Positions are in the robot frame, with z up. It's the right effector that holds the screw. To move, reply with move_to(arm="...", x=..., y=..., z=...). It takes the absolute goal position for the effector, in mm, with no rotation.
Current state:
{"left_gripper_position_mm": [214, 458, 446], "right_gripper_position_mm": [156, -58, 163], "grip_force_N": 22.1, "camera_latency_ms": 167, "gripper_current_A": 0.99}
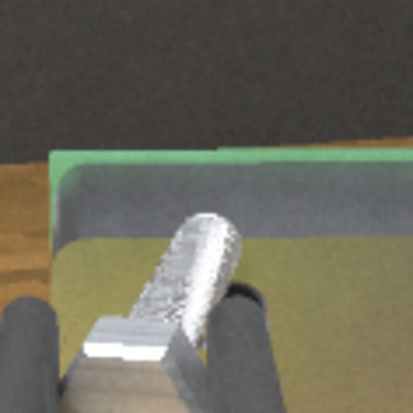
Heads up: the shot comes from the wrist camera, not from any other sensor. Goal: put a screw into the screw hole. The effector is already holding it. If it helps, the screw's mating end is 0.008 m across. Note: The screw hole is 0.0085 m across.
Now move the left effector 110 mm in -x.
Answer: move_to(arm="left", x=104, y=458, z=446)
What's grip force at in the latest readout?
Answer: 22.1 N
